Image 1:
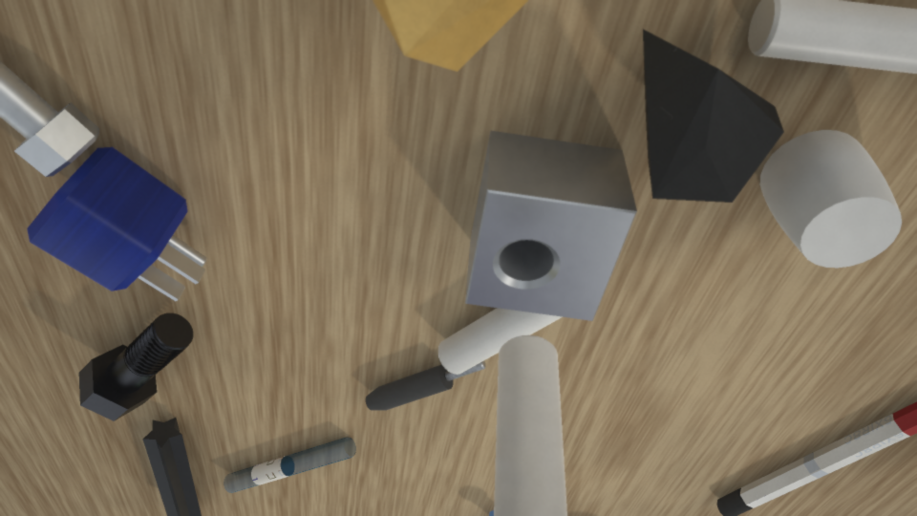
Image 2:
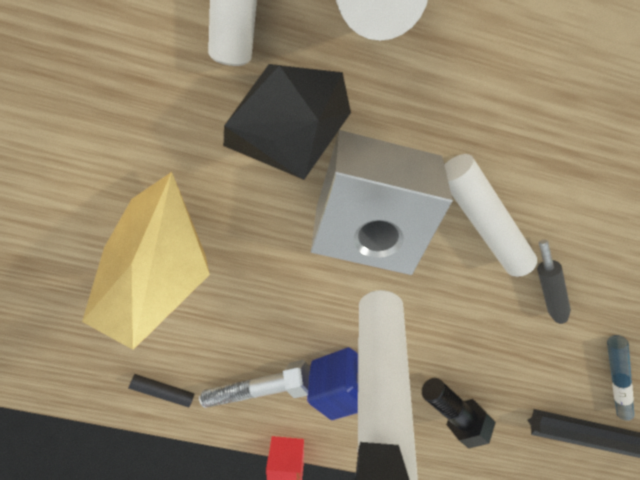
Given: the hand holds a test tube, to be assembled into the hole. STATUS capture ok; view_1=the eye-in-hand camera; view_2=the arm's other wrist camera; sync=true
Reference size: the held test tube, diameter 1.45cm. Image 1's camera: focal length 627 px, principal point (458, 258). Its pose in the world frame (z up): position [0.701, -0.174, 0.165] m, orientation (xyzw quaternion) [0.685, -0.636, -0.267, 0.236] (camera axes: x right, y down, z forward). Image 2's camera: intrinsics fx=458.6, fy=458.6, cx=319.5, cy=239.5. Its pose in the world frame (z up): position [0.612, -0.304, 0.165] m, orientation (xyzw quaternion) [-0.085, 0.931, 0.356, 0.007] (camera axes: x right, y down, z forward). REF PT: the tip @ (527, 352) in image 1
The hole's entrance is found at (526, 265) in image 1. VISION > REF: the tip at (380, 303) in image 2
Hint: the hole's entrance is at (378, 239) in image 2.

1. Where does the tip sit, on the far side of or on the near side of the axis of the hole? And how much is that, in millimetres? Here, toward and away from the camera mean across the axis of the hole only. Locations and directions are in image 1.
0 mm
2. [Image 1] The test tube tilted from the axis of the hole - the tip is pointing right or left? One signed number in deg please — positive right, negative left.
0
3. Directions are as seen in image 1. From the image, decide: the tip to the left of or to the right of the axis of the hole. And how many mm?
0 mm
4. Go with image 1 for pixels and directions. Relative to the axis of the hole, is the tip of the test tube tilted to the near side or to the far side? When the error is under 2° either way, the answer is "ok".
ok
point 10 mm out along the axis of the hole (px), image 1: (526, 289)
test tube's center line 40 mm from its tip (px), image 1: (530, 507)
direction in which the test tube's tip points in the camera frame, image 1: [0.07, -0.66, 0.74]
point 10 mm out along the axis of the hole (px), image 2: (379, 257)
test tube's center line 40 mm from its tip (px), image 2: (385, 417)
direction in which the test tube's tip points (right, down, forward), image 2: [0.07, -0.66, 0.74]
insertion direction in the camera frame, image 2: [0.07, -0.66, 0.75]
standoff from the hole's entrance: 32 mm
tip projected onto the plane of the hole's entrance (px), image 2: (378, 239)
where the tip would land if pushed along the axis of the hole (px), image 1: (526, 265)
